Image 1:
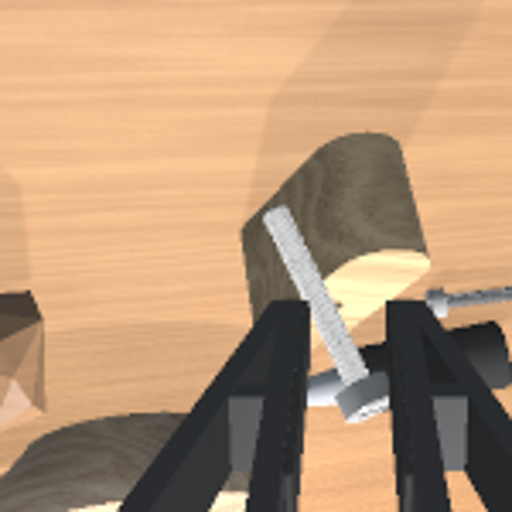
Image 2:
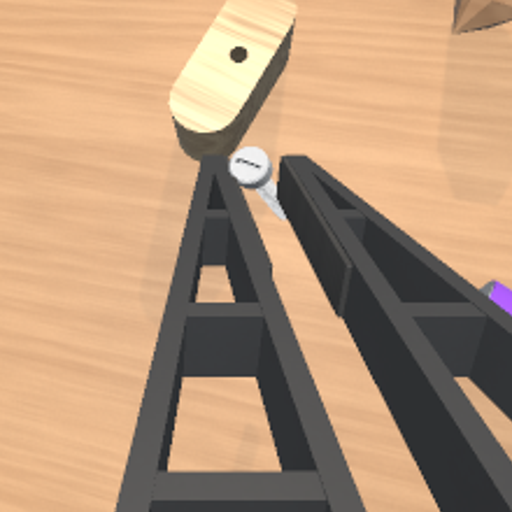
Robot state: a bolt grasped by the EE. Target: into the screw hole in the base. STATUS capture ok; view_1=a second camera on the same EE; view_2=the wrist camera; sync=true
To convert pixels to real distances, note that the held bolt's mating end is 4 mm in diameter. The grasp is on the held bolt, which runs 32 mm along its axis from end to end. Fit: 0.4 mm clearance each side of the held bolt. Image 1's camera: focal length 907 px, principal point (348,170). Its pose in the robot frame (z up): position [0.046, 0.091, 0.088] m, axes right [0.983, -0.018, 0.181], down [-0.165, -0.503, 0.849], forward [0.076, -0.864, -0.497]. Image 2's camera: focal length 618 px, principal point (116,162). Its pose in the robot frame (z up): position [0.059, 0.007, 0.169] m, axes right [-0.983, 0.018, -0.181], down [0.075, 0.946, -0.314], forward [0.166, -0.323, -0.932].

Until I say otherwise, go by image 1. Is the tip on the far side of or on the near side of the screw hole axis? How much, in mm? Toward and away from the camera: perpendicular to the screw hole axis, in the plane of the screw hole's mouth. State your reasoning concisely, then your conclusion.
Image 1: tip at (274,212), screw hole at (330,306)
Image 2: tip at (284,212), screw hole at (238,54)
Let g be the gap along the axis, d the offset away from image 1's camera, and s the offset to the right in image 1
s ≈ -6.4 mm
In image 1 it looks -15.1 mm out along the axis: 0.93 g + 0.37 d + 0.01 s = -15.1
In image 2 it looks -36.2 mm out along the axis: 0.47 g + 0.88 d - 0.09 s = -36.2
Solving: g = 0.6 mm, d = -42.1 mm
=> 42.1 mm to the near side

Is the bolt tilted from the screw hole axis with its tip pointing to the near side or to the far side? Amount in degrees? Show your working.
If it were straight, the bolt would be seen about 62° from end-on
It's seen about 67° from end-on
Its back end leans 67 - 62 = 5° to the far side, so its tip points to the near side
=> 5° to the near side

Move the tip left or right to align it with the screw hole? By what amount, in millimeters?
6.4 mm right

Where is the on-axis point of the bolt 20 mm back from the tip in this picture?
(333,331)

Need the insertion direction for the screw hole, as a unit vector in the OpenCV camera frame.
[-0.18, -0.85, 0.50]

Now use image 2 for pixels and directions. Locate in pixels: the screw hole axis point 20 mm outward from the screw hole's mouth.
(239,12)

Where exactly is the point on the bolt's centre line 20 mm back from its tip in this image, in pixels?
(263,184)

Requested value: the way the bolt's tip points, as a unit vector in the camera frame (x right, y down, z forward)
[0.44, 0.35, 0.83]

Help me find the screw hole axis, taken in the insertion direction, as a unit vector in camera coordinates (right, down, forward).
[0.18, 0.31, 0.93]

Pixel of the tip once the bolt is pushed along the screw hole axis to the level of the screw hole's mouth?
(284,212)

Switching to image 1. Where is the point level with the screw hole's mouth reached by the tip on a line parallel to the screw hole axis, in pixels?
(274,208)

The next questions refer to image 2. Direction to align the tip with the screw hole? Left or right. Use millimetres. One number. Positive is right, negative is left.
-14.5

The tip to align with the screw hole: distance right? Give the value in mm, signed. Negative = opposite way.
-14.5

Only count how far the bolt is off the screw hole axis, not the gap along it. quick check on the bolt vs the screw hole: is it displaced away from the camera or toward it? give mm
toward the camera, 40.2 mm

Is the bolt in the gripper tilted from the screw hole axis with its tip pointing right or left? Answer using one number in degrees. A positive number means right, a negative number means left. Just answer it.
16

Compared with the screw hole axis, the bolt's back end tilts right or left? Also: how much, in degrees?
16° left
